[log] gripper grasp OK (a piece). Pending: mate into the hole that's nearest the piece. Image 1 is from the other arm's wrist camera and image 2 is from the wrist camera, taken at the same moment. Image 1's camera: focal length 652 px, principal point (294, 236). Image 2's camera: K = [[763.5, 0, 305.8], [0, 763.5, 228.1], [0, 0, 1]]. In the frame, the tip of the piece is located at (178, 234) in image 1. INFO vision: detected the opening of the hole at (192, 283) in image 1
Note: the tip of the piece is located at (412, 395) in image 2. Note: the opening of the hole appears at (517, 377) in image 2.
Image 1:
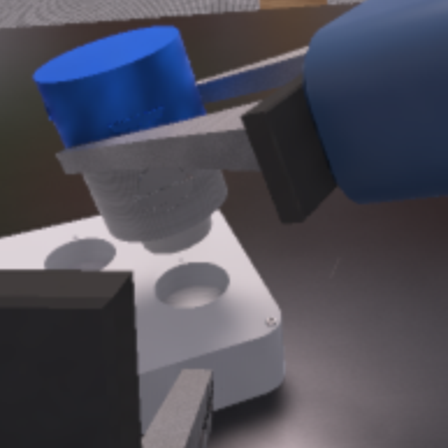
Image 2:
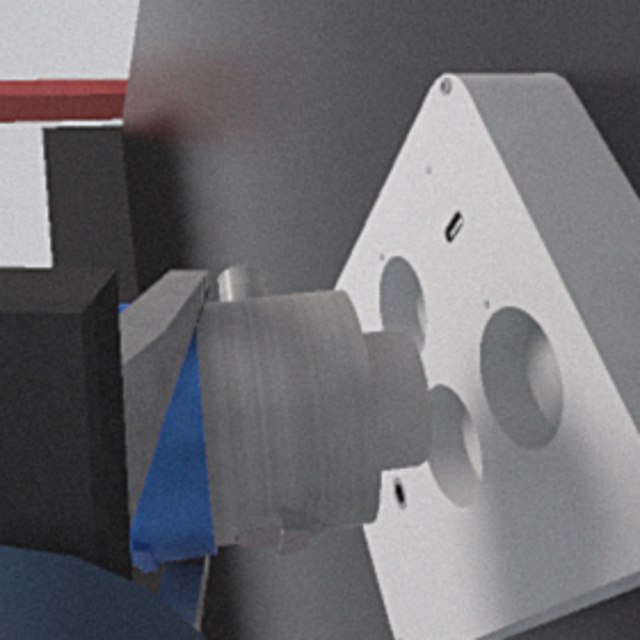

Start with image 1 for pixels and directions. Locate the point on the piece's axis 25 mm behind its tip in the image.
(155, 176)
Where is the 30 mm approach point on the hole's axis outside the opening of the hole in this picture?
(181, 219)
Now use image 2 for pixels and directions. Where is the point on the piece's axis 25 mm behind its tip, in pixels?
(290, 410)
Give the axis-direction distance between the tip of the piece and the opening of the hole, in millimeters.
23.9
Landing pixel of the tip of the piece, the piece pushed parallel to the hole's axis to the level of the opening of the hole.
(513, 380)
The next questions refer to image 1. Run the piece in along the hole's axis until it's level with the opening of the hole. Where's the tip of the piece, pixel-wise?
(187, 284)
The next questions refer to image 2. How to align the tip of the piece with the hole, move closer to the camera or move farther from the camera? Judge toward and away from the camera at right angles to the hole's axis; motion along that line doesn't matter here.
closer
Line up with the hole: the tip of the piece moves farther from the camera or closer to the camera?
closer
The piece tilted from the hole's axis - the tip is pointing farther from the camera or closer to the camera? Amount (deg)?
11° closer
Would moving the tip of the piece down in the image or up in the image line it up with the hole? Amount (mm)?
0.5 mm up
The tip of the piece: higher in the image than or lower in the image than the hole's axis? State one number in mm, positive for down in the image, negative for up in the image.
0.5
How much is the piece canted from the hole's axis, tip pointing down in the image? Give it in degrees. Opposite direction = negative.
2
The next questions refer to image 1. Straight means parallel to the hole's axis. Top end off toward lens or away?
away
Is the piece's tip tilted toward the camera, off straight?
Yes.
